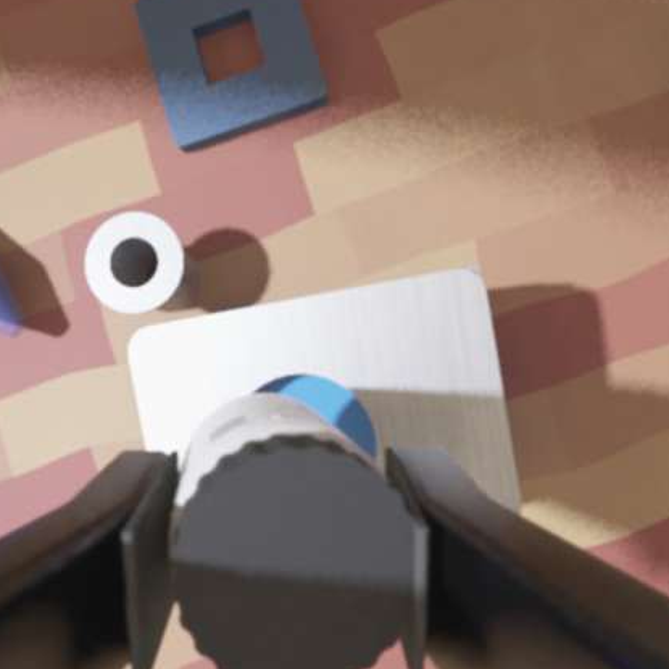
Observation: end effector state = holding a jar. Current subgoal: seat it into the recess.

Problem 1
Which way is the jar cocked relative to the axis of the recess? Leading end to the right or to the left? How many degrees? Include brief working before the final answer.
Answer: Leading end at (262, 472)
50 mm back along its center line: (288, 542)
If it were straight, that would be at (207, 539)
The difference has a component of 80.0 px to the right
At about 6.81 px/mm, that's 80.0 / 6.81 = 11.7 mm
Its rear end leans asin(11.7 / 50) = 14° that way, so its leading end points to the left
Final answer: 14° left
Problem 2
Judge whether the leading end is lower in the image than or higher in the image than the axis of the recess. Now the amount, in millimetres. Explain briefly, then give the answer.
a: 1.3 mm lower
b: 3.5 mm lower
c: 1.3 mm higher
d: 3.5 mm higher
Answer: Leading end at (262, 472), recess at (301, 447)
Gap along the axis ≈ 25.5 mm
Pushed straight in, it lands at (279, 452)
Its miss has a component of 5.1 px toward the bottom of the picture
Scale that way ≈ 4.03 px/mm
Offset = 5.1 / 4.03 = 1.3 mm
Final answer: a
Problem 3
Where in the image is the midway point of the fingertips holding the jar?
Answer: (282, 512)
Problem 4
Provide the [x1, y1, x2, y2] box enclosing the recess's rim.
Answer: [228, 373, 376, 521]
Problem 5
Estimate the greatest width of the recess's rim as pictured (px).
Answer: 150
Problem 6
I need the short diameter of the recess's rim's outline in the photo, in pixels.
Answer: 146
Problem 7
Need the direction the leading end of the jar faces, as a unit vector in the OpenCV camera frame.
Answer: [-0.13, -0.08, 0.99]
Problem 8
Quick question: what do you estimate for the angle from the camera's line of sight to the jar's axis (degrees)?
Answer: 12
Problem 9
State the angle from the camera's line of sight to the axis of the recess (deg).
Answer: 11
